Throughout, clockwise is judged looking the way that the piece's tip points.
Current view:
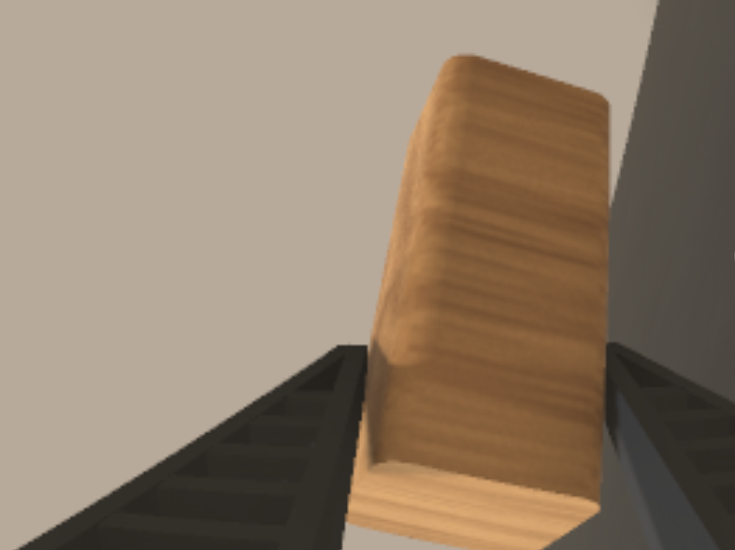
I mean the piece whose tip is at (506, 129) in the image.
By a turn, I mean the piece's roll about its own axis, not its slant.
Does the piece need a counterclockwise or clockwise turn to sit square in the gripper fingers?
counterclockwise
